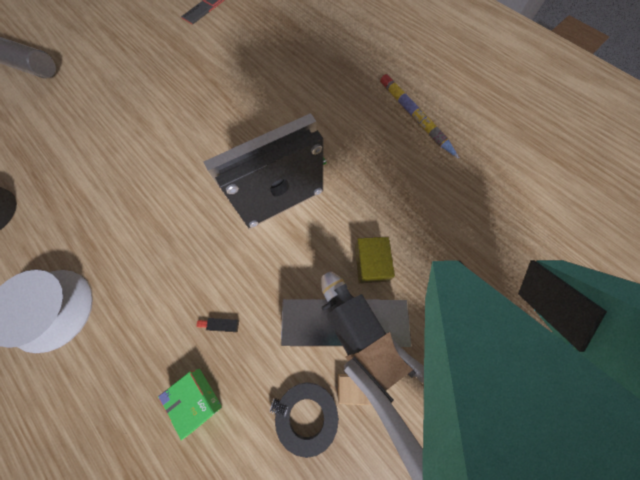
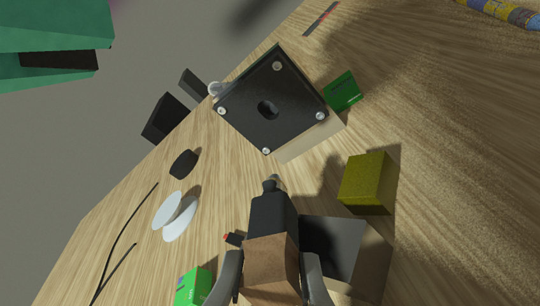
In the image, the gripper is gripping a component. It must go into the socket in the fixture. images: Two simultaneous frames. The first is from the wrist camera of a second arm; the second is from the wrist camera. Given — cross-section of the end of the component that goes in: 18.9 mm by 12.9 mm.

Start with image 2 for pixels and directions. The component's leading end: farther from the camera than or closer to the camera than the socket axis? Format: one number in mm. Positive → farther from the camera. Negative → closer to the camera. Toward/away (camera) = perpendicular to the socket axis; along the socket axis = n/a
9
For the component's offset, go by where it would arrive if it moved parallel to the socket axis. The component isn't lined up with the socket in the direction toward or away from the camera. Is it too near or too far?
Too far
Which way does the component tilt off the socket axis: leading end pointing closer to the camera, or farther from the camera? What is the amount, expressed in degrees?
farther, 0.5°
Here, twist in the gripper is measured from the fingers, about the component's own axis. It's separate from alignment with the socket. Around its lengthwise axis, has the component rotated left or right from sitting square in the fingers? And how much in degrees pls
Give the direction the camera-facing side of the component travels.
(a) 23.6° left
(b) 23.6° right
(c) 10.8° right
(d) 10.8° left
a
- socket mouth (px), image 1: (279,188)
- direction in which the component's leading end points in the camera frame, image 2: [0.04, -0.64, 0.77]
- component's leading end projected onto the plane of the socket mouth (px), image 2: (277,121)
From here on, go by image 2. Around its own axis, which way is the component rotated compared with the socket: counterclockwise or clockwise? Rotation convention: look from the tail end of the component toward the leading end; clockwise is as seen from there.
clockwise
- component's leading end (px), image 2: (275,179)
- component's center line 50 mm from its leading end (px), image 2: (273,251)
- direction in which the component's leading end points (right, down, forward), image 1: [-0.49, -0.82, 0.30]
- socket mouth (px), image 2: (268,110)
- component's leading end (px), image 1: (326,275)
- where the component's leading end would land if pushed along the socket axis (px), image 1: (281,196)
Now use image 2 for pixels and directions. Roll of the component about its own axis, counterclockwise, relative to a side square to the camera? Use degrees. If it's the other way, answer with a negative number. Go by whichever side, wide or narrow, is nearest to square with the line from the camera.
23.5
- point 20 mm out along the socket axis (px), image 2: (267,125)
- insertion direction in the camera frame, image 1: [-0.49, -0.82, 0.29]
